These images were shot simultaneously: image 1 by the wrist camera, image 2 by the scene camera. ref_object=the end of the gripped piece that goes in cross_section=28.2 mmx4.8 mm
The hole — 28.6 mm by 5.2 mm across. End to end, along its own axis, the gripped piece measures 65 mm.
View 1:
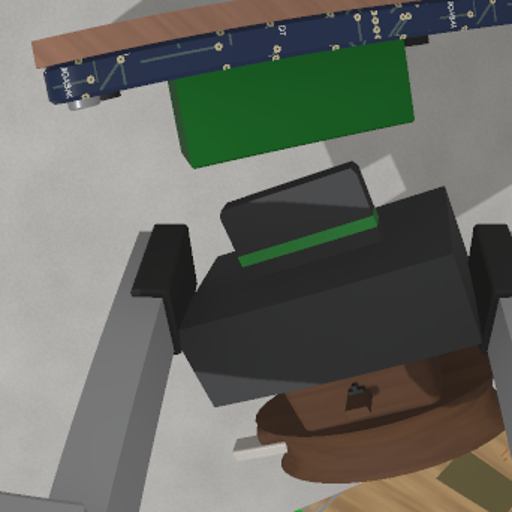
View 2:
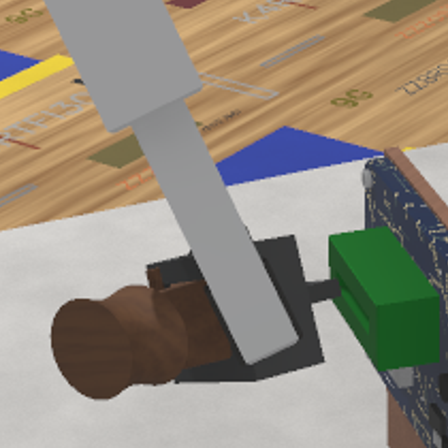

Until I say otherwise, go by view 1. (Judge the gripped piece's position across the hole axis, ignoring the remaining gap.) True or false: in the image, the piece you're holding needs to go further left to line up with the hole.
False
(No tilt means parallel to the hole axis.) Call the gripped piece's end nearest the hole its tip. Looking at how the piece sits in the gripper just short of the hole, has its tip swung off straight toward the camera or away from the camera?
Its tip has swung 2° toward the camera.
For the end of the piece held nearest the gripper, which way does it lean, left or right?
right
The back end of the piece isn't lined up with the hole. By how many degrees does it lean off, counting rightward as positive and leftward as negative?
+13°
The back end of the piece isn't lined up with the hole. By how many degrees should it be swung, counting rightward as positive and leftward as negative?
-13°
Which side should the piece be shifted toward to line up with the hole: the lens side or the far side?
the far side
